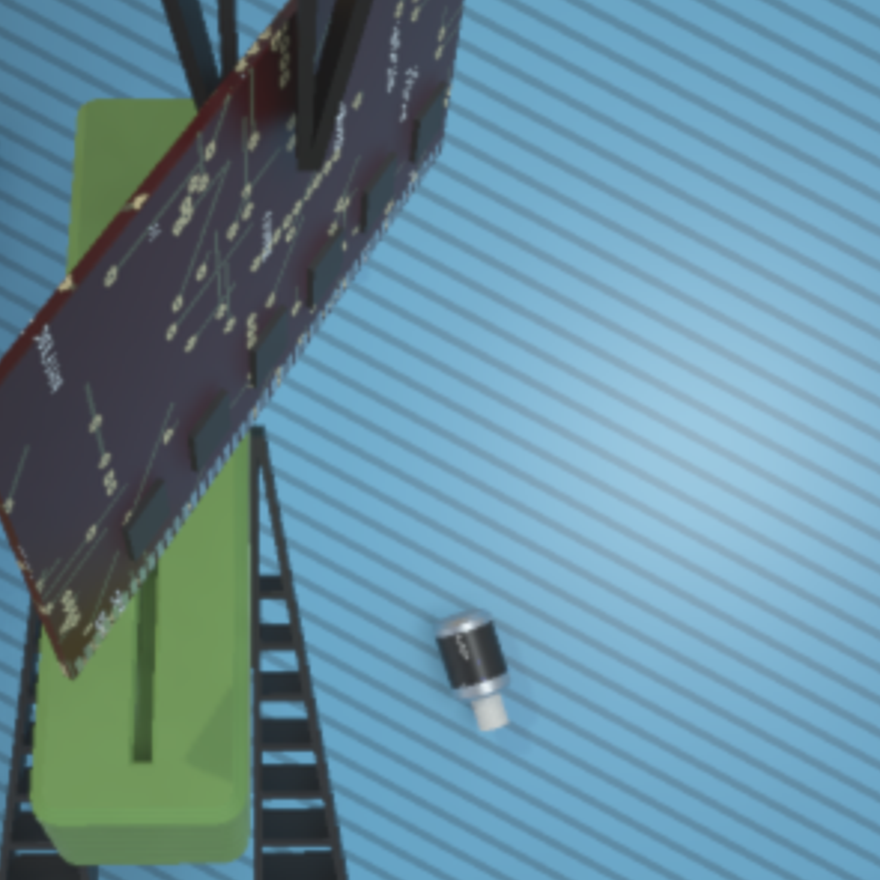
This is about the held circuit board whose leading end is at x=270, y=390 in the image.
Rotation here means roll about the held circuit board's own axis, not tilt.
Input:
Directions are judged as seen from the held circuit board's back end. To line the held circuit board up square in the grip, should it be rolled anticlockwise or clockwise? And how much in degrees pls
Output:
31 deg anticlockwise
